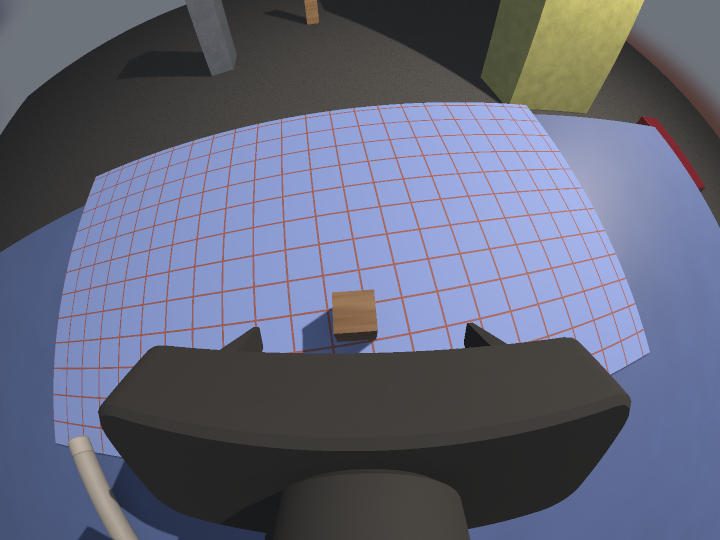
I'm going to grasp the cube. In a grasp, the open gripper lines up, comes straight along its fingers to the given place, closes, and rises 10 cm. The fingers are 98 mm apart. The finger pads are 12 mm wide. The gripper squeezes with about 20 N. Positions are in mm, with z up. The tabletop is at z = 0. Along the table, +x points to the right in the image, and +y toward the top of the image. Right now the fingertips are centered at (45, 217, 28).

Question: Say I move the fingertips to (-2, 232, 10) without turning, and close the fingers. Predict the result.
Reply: A finger hits the cube on the way in.

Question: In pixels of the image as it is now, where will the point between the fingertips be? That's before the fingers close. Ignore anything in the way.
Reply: (277, 317)

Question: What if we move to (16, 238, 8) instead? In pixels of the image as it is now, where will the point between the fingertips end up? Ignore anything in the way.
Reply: (310, 308)

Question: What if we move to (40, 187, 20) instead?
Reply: (352, 402)
